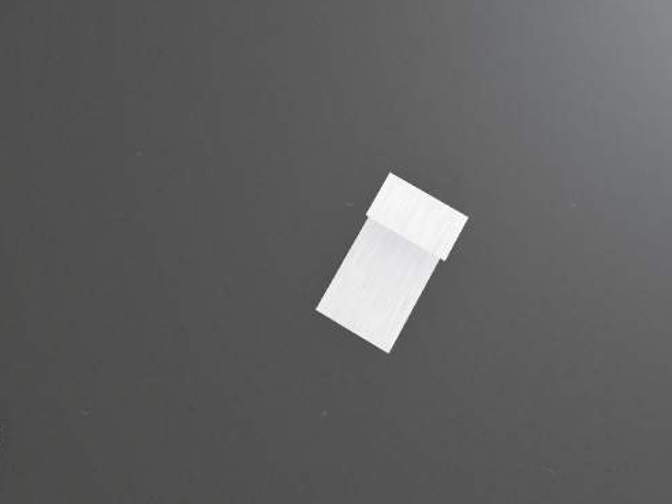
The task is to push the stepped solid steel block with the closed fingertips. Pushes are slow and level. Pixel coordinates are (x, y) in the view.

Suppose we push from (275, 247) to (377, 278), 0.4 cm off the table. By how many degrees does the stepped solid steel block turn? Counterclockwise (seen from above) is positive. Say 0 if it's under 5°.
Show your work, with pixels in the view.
In the view, it goes mostly right.
The center of mass is at (401, 242).
The push's line passes below the center of mass.
Pushing right, below the center of mass, turns it counterclockwise.
Answer: 33
